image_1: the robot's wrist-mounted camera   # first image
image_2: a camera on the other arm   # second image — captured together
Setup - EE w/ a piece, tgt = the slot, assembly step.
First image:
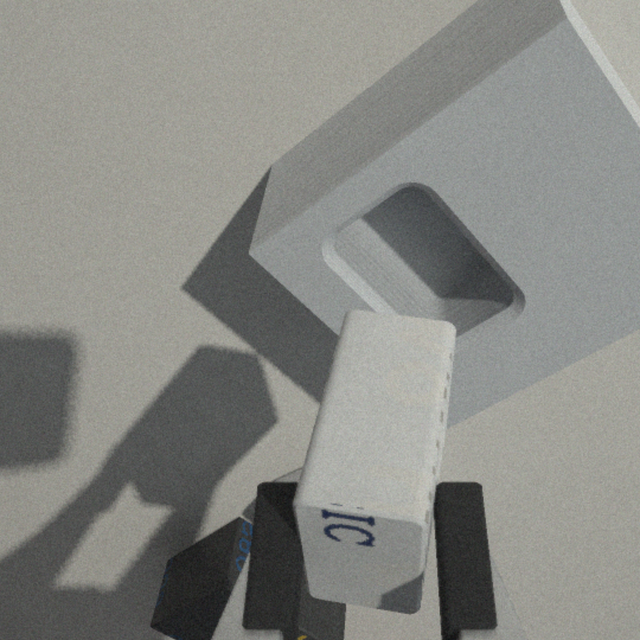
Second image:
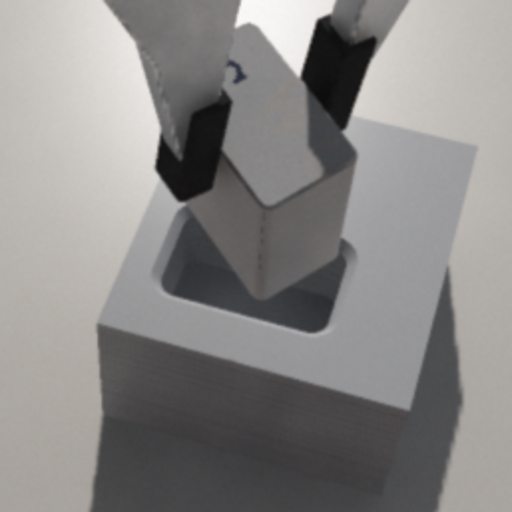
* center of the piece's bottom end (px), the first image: (399, 374)
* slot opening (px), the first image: (425, 278)
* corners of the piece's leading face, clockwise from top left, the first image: (348, 308), (453, 321), (442, 430), (353, 417)
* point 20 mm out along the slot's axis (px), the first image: (427, 345)
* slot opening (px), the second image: (254, 266)
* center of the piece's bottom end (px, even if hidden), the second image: (252, 215)
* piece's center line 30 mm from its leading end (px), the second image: (257, 131)
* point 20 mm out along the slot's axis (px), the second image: (261, 203)
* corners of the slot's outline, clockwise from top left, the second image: (189, 205), (351, 248), (325, 332), (155, 285)
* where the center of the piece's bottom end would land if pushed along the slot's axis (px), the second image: (245, 289)
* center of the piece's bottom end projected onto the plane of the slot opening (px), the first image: (400, 292)
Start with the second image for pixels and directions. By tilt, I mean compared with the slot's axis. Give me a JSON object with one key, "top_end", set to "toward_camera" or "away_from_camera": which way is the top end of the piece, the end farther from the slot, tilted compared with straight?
{"top_end": "toward_camera"}
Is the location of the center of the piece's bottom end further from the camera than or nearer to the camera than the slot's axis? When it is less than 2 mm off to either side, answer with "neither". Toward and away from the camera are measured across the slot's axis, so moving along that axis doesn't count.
nearer
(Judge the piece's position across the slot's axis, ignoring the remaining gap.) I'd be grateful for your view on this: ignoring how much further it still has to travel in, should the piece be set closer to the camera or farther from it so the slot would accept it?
farther
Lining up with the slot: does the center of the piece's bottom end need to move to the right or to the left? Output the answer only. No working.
right
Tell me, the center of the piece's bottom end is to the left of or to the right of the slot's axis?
left
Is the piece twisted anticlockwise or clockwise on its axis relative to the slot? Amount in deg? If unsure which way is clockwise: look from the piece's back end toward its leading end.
clockwise, 40 degrees
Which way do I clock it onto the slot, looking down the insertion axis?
Counterclockwise
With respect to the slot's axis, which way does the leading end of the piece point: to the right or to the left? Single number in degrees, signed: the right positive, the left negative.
1
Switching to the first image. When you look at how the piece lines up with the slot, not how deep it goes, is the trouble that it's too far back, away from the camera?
Yes
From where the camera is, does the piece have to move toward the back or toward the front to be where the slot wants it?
front
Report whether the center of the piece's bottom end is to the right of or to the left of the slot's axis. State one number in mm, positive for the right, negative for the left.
-5
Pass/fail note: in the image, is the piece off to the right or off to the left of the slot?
Off to the left
